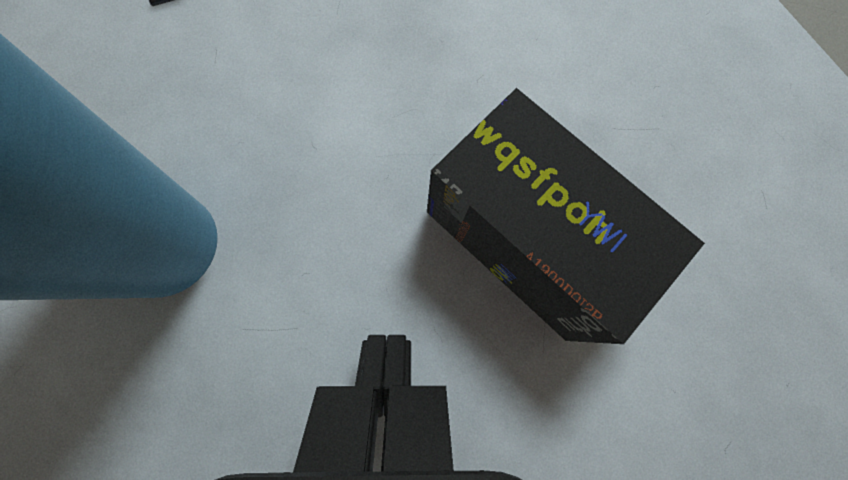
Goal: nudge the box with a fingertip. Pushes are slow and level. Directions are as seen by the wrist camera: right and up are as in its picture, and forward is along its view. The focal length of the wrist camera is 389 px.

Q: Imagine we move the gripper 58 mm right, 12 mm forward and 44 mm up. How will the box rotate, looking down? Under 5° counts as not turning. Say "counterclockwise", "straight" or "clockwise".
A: straight

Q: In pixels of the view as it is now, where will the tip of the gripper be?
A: [534, 232]

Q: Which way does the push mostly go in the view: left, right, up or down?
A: right

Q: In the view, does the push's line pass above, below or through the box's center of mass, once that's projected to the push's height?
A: Through it

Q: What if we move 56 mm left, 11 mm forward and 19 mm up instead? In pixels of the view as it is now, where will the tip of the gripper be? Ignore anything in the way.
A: [251, 292]

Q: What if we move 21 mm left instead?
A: [330, 348]
